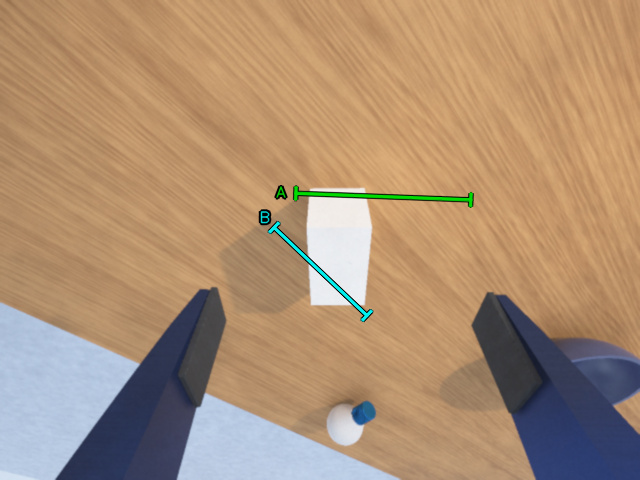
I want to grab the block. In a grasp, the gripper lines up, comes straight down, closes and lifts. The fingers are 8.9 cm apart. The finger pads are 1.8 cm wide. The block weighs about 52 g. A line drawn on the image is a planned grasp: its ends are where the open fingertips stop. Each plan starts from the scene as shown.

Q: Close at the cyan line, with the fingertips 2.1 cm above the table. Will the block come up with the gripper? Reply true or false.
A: false

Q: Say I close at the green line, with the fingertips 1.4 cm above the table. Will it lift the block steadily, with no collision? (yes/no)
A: no
